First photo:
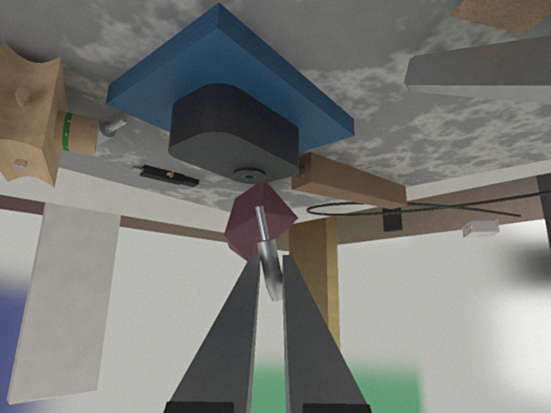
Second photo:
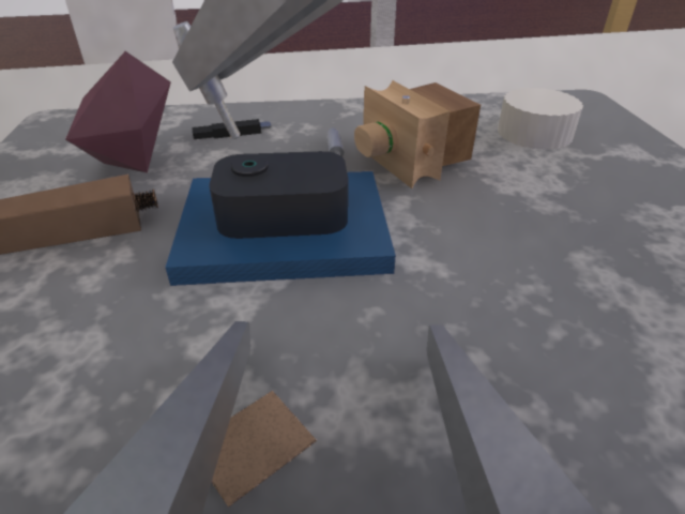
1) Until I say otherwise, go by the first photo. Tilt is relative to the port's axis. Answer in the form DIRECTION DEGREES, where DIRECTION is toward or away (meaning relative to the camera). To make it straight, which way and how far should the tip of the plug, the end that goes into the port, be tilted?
away 12

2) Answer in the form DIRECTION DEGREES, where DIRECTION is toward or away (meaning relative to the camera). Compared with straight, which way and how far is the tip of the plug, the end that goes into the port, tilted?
toward 12

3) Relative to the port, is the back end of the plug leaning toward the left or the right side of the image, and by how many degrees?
Toward the right side, 13 degrees

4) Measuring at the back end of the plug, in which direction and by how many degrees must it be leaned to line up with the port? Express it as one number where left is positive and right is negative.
+13°

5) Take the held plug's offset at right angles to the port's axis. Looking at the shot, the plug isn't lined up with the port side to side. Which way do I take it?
Left

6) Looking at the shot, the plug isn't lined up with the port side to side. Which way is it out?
Right

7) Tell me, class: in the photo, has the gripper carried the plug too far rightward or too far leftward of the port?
It has carried it too far rightward.
